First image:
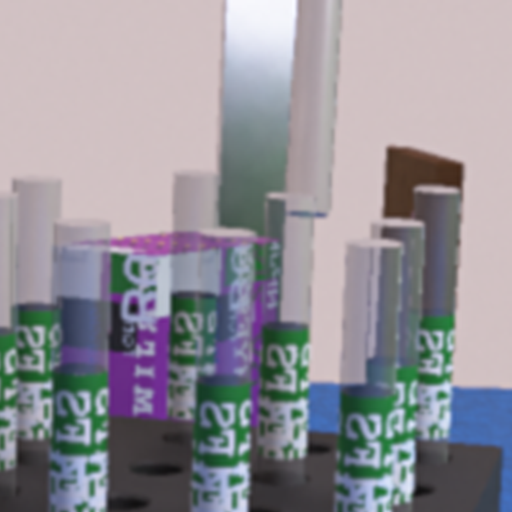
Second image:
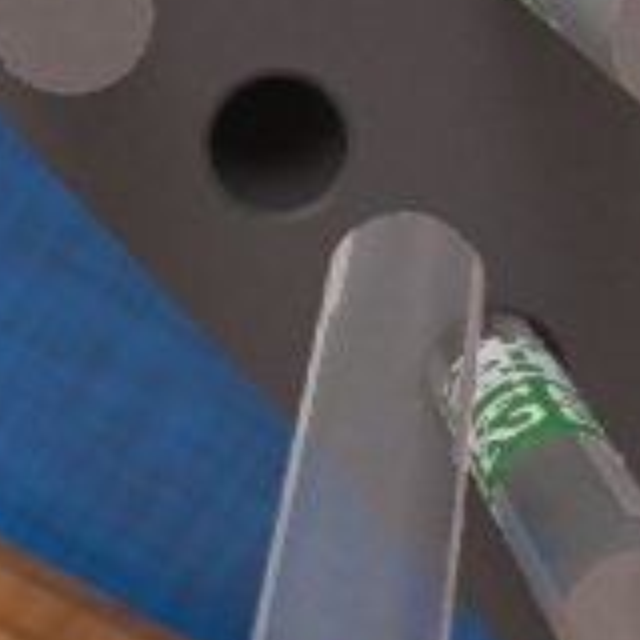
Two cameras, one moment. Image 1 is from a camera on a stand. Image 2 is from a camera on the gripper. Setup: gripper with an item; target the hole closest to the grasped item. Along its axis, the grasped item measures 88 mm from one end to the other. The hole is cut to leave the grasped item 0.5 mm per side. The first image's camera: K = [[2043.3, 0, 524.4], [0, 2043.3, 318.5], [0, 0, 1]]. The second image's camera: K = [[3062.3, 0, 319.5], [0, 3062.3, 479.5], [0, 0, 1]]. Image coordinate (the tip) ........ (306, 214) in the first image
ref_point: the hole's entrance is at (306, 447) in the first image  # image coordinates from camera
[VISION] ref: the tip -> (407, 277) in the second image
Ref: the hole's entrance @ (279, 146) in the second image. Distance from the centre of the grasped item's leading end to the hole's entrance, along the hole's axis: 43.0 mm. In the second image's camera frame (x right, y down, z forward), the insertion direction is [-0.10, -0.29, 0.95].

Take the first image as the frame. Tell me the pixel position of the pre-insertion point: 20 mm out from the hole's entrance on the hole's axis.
(310, 339)
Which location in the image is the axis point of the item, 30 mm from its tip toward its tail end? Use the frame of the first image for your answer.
(316, 47)
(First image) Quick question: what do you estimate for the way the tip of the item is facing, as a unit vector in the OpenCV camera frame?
[-0.05, 0.99, -0.10]
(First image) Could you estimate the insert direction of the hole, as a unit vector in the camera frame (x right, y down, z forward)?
[-0.06, 0.98, 0.19]
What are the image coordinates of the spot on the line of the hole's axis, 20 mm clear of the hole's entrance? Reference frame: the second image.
(308, 210)
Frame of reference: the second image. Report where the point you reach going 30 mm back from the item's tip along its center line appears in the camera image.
(361, 577)
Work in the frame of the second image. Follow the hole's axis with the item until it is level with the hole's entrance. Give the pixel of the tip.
(323, 125)
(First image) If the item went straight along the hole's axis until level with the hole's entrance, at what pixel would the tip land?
(298, 450)
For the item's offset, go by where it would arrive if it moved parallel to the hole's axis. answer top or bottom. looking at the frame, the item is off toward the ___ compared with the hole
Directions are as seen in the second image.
top
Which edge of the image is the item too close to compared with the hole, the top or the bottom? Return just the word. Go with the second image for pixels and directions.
top
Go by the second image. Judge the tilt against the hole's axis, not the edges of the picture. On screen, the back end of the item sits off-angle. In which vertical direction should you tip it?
Up
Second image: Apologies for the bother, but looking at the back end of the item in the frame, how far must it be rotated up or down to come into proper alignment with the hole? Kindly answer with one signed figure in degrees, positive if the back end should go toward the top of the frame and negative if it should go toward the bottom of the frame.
+12°
